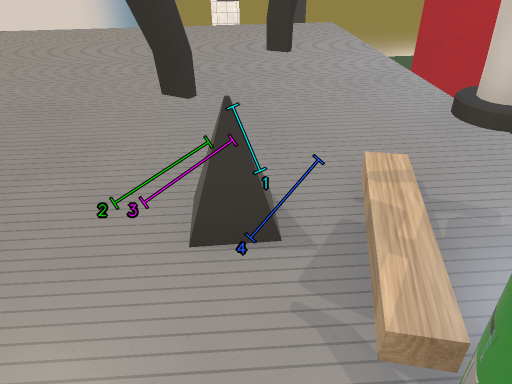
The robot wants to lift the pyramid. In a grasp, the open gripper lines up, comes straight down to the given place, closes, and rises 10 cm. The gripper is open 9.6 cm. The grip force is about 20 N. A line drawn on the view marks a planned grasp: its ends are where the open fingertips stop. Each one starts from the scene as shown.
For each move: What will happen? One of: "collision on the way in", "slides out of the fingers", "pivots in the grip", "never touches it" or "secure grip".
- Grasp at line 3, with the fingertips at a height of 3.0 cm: slides out of the fingers
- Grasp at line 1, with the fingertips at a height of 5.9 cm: secure grip
